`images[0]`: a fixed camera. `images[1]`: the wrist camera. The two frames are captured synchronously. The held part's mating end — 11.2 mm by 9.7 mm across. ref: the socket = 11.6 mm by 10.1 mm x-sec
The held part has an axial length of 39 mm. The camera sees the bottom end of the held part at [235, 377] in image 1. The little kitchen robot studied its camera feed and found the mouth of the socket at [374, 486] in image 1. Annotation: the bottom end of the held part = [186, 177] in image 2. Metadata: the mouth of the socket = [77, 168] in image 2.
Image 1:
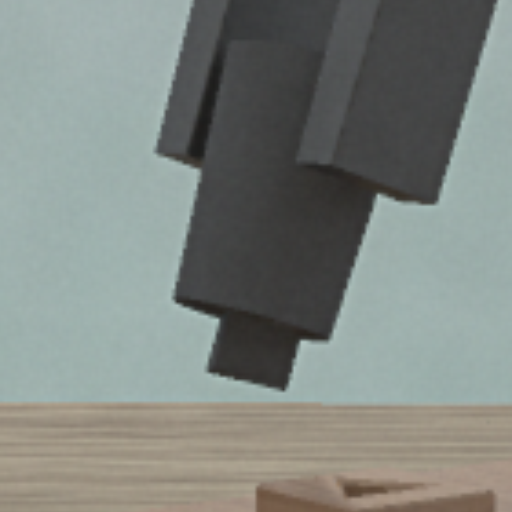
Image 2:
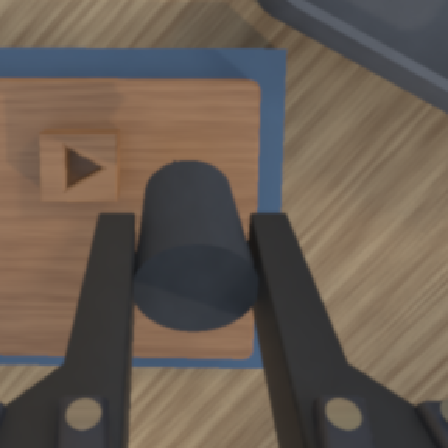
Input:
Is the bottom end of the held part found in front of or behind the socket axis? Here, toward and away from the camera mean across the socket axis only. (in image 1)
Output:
behind
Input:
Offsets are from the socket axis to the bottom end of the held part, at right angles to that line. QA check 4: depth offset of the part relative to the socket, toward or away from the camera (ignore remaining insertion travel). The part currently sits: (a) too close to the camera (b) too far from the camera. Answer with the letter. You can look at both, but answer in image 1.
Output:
b
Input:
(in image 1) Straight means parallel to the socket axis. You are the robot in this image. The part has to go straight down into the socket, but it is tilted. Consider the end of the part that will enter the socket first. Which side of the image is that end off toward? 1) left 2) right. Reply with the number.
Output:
1
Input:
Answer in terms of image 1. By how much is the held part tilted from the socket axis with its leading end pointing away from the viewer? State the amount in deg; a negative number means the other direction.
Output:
-13
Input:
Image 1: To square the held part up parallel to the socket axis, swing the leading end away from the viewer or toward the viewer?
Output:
away
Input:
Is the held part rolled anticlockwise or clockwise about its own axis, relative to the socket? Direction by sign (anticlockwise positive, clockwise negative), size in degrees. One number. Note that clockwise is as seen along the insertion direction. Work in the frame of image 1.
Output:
1
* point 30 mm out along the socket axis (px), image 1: [369, 223]
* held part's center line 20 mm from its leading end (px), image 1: [278, 217]
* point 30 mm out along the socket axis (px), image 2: [55, 196]
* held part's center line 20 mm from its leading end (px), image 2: [190, 227]
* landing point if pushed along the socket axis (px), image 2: [185, 170]
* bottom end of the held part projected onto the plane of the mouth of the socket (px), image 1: [236, 453]
